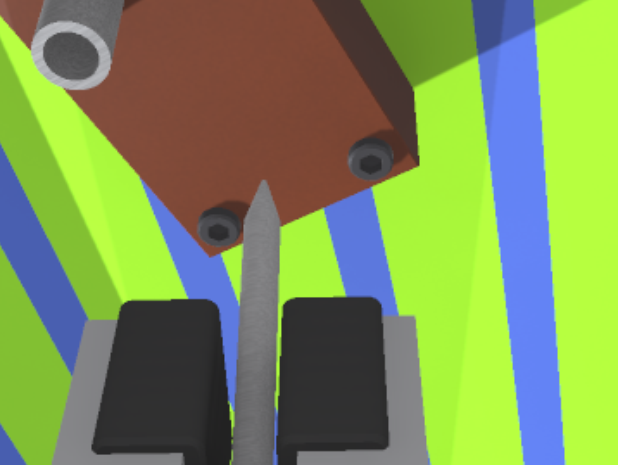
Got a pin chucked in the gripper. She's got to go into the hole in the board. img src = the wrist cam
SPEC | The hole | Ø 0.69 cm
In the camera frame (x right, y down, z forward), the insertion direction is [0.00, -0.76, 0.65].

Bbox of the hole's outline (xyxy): [42, 32, 99, 80]
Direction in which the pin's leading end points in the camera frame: [0.00, -0.85, 0.53]
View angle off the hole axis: 35 deg
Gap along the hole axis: 22.1 mm
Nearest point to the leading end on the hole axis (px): (42, 170)
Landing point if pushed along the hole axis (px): (270, 67)
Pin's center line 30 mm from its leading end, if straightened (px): (252, 383)
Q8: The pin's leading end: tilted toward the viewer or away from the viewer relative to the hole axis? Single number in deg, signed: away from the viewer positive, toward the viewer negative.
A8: -8
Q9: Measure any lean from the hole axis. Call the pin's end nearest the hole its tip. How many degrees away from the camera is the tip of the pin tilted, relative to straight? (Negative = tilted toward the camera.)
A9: -8°
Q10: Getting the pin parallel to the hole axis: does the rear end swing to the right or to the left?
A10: Left
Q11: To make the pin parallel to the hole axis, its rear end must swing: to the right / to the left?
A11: Left
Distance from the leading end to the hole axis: 24.6 mm
